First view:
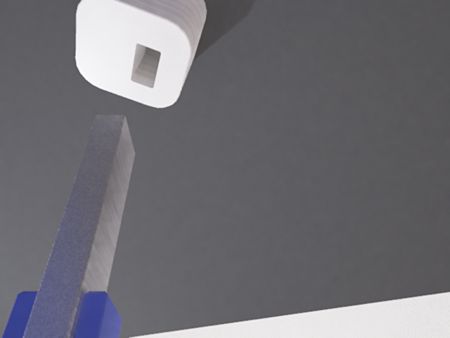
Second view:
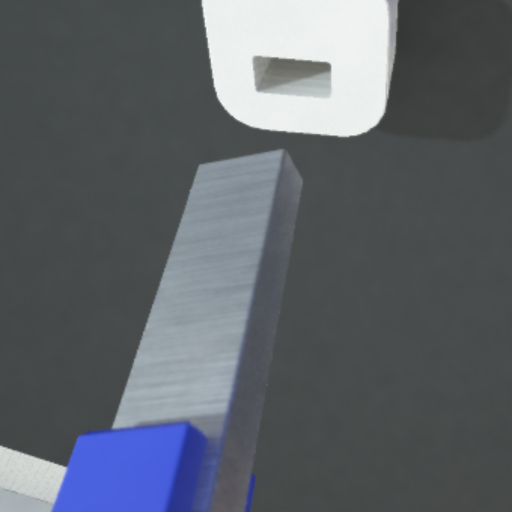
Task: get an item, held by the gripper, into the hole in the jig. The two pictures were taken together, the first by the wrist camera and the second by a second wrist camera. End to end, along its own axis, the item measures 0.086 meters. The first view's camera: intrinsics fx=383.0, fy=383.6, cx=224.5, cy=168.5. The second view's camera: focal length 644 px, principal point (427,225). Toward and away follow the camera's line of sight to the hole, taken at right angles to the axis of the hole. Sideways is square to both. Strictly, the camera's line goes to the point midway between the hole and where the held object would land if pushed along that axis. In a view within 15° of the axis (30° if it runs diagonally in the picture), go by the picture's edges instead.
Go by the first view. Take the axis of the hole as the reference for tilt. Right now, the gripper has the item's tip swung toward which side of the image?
Left
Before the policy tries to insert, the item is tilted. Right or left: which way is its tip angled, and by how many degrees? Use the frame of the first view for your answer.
Left, 8 degrees
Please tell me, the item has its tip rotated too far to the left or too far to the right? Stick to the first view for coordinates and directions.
Too far to the left.
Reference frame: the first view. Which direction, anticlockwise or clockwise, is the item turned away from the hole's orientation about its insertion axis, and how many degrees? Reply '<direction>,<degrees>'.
anticlockwise,18
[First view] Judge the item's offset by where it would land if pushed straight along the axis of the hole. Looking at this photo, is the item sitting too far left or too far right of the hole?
It's sitting too far right.
